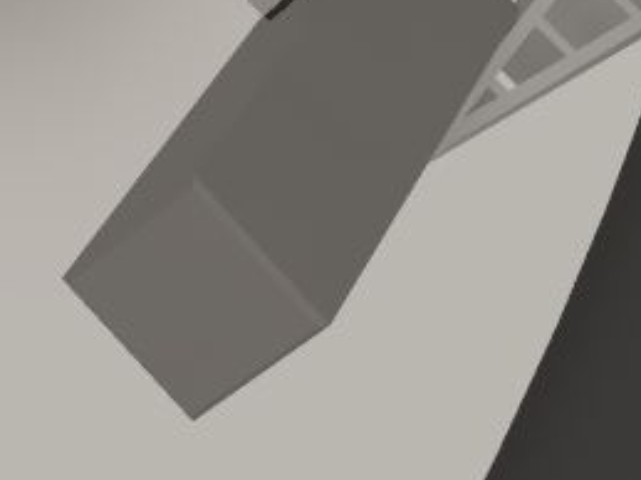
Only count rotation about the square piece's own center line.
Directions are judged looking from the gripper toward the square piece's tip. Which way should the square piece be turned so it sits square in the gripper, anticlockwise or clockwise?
Clockwise
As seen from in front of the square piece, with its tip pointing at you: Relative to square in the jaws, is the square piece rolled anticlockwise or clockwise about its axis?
Clockwise
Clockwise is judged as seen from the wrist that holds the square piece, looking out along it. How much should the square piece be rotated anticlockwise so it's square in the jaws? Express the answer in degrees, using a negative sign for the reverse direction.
-5
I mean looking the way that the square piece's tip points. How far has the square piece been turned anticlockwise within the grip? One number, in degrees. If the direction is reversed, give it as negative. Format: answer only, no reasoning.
+5
